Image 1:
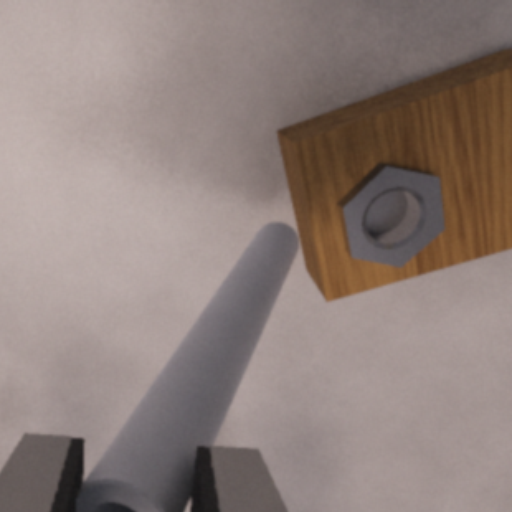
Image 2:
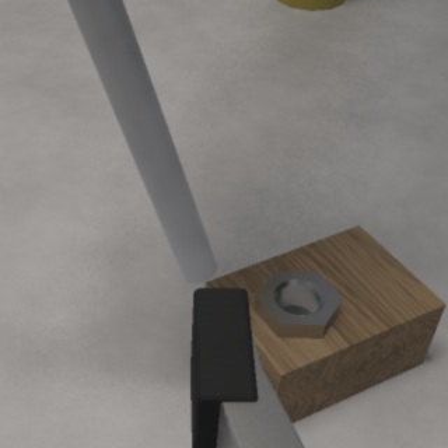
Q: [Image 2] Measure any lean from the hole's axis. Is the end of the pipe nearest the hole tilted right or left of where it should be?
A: right
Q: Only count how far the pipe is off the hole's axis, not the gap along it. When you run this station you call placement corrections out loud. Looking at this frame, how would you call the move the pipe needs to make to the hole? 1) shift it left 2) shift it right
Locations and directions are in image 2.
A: 2
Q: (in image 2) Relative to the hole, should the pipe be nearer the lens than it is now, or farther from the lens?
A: Farther
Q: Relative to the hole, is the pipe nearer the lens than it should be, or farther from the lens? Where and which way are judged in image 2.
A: Nearer
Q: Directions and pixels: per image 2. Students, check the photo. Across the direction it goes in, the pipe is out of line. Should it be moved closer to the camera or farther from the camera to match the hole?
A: Farther
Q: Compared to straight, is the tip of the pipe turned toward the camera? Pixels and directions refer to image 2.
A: No
